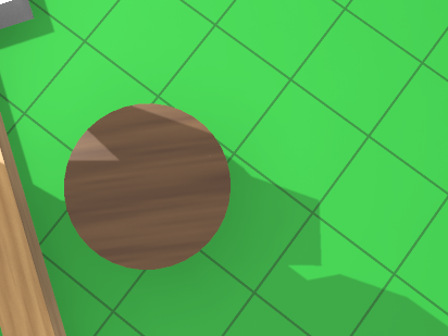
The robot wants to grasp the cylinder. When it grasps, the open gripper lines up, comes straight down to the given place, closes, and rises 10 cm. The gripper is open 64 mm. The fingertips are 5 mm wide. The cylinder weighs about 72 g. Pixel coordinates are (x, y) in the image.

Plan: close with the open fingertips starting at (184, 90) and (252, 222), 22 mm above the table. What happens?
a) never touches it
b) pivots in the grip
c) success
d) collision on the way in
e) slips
e
